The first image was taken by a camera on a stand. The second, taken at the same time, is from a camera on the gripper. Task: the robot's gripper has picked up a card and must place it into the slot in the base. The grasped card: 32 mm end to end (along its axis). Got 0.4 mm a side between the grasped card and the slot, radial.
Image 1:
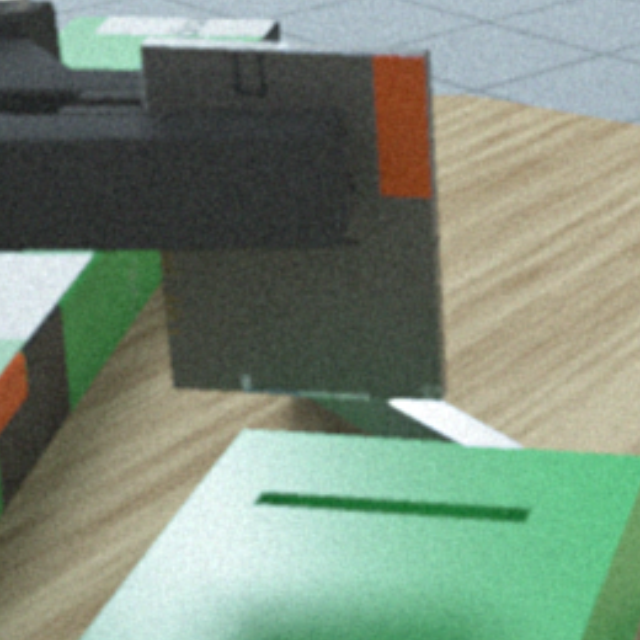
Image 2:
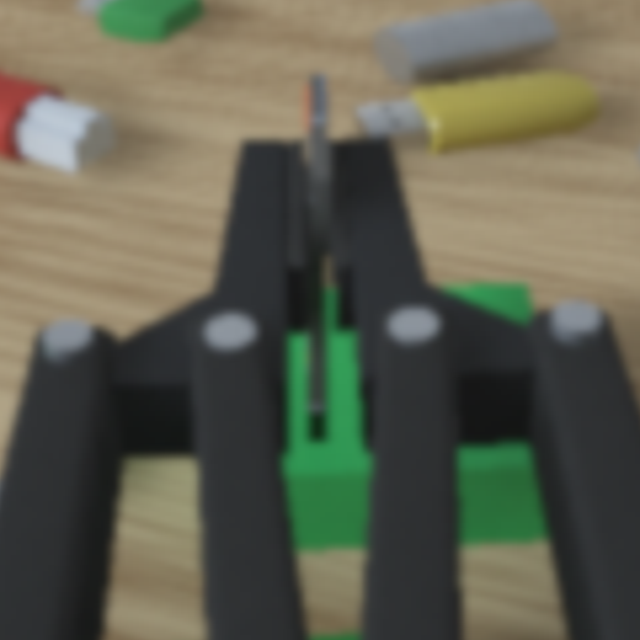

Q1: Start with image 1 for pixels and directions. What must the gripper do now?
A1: Swing the card's top 3 deg farther from the camera, pivoting on its bottom. Move the card 6.6 mm right and 2.1 mm closer to the camera. Then guide it straight in.
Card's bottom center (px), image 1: [310, 392]
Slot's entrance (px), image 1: [392, 506]
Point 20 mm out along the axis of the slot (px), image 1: [382, 298]
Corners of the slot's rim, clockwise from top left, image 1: [261, 490], [532, 508], [525, 523], [251, 505]
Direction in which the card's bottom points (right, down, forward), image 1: [-0.02, 0.93, 0.38]
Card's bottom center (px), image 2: [314, 348]
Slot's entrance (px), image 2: [317, 380]
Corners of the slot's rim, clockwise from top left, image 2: [306, 324], [327, 324], [328, 442], [305, 442]
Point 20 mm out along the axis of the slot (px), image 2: [312, 256]
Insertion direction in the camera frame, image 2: [0.02, 0.88, 0.47]
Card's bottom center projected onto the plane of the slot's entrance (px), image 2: [317, 414]
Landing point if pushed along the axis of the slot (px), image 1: [316, 501]
